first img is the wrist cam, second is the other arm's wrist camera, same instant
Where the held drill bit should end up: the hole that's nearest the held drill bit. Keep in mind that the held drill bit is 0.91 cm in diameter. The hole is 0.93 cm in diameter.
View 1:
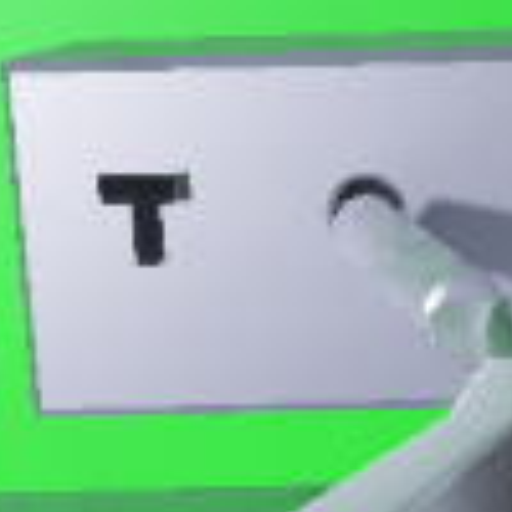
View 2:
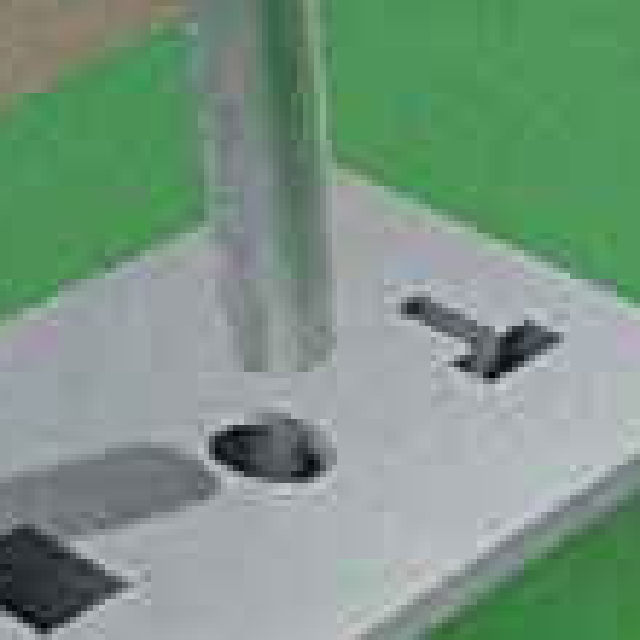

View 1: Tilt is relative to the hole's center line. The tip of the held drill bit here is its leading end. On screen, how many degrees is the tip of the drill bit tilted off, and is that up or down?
2.8°, up

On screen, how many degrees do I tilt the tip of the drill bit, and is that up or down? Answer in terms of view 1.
2.8°, down

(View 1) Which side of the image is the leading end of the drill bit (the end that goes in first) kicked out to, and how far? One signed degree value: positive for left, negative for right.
21.5°
